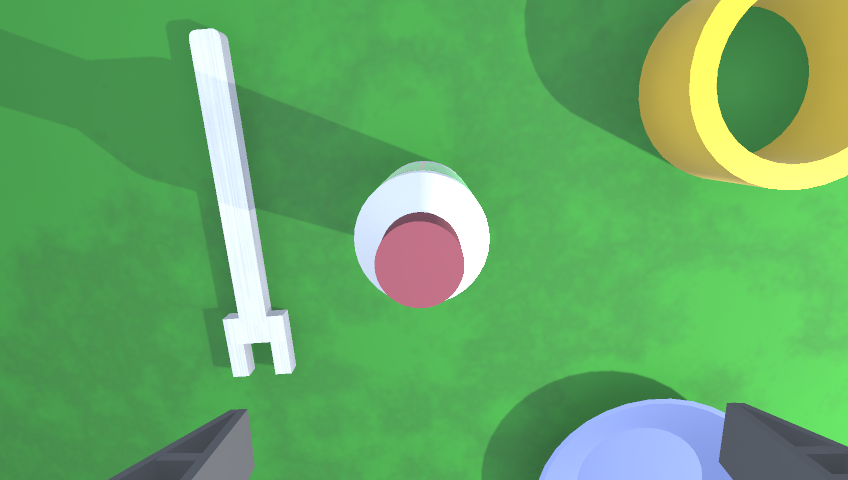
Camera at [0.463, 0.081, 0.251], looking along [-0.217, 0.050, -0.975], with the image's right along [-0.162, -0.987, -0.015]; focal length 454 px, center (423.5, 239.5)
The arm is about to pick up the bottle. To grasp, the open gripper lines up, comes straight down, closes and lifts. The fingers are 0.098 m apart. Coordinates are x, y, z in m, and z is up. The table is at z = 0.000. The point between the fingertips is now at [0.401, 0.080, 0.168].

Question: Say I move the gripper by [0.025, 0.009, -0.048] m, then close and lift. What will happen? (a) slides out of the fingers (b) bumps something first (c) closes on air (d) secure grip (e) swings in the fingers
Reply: c

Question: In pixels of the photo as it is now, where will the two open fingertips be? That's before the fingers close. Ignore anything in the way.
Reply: [264, 268] and [590, 262]

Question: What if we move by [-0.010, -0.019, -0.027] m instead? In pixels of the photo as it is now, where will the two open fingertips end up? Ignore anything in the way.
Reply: [366, 396] and [732, 391]
